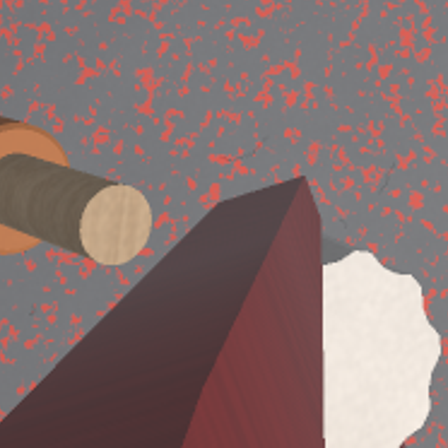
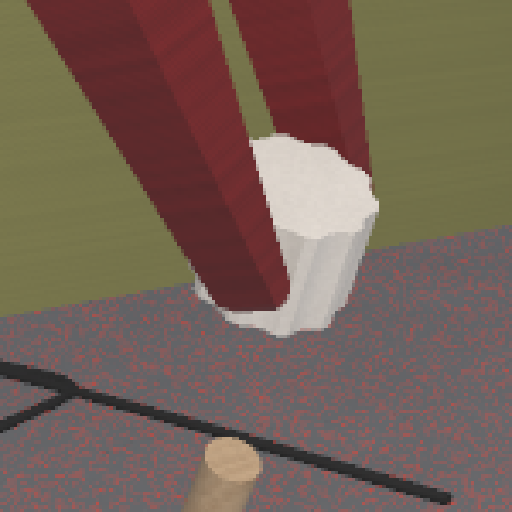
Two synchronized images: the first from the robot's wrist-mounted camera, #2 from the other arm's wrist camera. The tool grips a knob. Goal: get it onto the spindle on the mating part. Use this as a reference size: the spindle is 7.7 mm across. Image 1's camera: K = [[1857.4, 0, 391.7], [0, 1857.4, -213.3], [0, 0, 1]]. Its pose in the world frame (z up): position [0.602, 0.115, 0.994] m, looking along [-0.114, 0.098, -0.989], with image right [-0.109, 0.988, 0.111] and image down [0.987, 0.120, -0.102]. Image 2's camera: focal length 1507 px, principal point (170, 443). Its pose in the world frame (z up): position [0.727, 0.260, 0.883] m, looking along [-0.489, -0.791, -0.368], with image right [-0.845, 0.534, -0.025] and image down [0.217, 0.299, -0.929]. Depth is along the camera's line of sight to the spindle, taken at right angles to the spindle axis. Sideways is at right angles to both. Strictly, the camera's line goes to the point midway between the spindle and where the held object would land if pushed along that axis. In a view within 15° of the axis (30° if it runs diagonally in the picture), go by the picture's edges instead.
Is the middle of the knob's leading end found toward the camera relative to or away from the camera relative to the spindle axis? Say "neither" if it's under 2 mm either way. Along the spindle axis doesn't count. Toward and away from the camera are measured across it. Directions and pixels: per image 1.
neither
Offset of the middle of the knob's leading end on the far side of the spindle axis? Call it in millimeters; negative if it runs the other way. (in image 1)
-0.9
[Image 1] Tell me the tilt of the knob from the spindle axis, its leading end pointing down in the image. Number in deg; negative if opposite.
-3
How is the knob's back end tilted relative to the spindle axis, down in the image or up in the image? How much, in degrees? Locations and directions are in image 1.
Down, 3°
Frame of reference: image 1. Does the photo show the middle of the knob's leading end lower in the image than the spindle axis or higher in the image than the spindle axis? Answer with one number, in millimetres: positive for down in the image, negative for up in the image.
4.3
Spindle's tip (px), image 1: (116, 224)
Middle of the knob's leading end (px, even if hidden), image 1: (255, 330)
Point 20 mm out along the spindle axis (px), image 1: (221, 261)
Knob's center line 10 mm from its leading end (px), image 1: (316, 361)
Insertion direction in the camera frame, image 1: [-0.58, 0.03, 0.81]
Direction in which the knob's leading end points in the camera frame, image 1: [-0.53, 0.01, 0.85]
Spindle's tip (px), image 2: (233, 459)
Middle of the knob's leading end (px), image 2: (267, 281)
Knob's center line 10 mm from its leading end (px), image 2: (288, 211)
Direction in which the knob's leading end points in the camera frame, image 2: [-0.19, 0.69, 0.70]
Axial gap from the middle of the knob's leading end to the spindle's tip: 30.1 mm
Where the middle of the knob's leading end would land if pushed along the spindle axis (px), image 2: (200, 454)
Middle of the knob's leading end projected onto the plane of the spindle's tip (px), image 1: (91, 265)
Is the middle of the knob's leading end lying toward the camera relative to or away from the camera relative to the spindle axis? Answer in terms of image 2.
Toward
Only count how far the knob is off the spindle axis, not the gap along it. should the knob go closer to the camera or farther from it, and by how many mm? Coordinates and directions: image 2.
farther from the camera, 1.3 mm
